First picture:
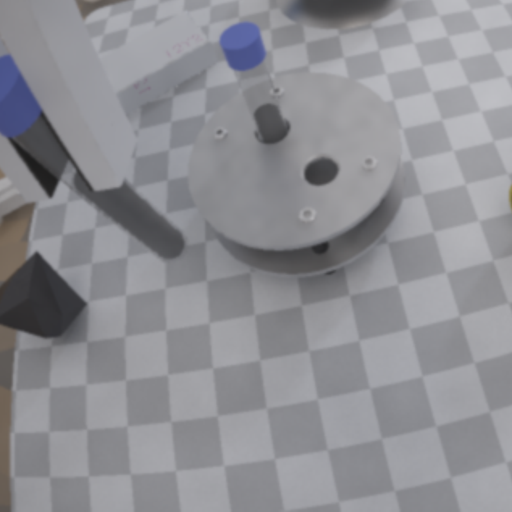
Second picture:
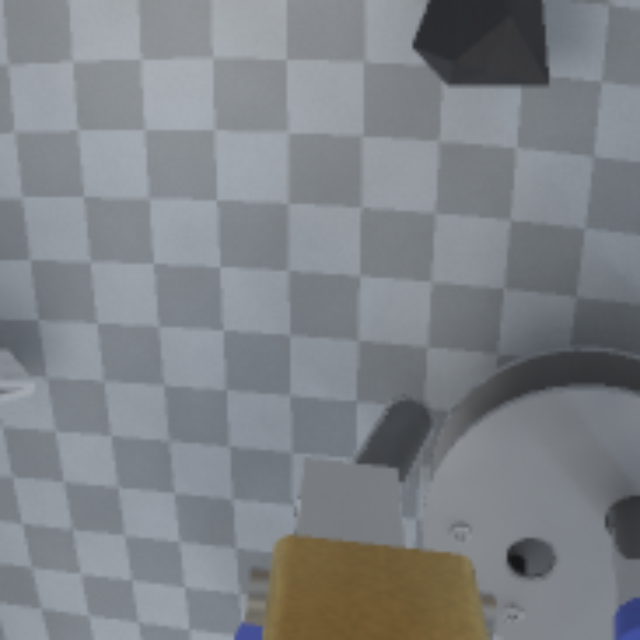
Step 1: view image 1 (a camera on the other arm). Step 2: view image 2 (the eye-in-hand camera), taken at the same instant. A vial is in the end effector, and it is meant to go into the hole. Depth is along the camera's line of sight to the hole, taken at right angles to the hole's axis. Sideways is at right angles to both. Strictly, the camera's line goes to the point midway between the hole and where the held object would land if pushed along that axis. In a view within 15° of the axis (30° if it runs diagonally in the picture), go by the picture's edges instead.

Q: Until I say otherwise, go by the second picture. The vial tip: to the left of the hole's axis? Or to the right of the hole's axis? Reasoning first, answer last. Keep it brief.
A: Tip at (411, 416), hole at (530, 560)
Gap along the axis ≈ 13.1 mm
Pushed straight in, it lands at (420, 379)
Its miss has a component of 128.6 px left
Scale that way ≈ 5.43 px/mm
Offset = 128.6 / 5.43 = 23.7 mm
Answer: left
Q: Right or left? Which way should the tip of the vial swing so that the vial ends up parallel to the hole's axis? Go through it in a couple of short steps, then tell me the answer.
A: Tip at (411, 416)
10 mm back along its center line: (397, 442)
If it were straight, that would be at (404, 448)
The difference has a component of 8.0 px left
At about 6.43 px/mm, that's 8.0 / 6.43 = 1.2 mm
Its rear end leans asin(1.2 / 10) = 7° that way, so its tip points right
Answer: left
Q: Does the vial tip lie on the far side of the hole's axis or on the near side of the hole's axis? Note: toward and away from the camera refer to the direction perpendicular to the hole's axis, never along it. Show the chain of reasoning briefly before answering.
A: The second picture: tip at (411, 416), hole at (530, 560)
The first picture: tip at (173, 247), hole at (320, 169)
Let g be the gap along the axis, d the offset away from the second picture's camera, and s the offset to the right in the second picture
s ≈ -23.7 mm
In the second picture it looks -22.8 mm out along the axis: 0.61 g + 0.79 d + 0.08 s = -22.8
In the first picture it looks -38.9 mm across the axis (right is positive): 0.99 d + 0.11 s = -38.9
Solving: g = 13.2 mm, d = -36.7 mm
Answer: near side
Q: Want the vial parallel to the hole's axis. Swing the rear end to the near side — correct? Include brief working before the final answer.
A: Tip at (411, 416)
10 mm back along its center line: (397, 442)
If it were straight, that would be at (404, 448)
The difference has a component of 4.4 px to the near side
At about 5.52 px/mm, that's 4.4 / 5.52 = 0.8 mm
Its rear end leans asin(0.8 / 10) = 5° that way, so its tip points to the far side
Answer: no
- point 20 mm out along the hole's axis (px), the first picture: (305, 120)
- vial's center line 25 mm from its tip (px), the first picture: (117, 200)
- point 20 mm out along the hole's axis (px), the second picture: (528, 628)
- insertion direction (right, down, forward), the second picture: [0.15, -0.60, 0.79]
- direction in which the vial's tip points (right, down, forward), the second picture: [0.27, -0.52, 0.81]
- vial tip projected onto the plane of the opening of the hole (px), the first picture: (194, 272)
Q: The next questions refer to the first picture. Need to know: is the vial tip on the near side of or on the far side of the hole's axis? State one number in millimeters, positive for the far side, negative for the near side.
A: -10.6
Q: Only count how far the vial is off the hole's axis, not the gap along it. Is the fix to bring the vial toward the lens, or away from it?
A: Away from the lens, 10.6 mm.
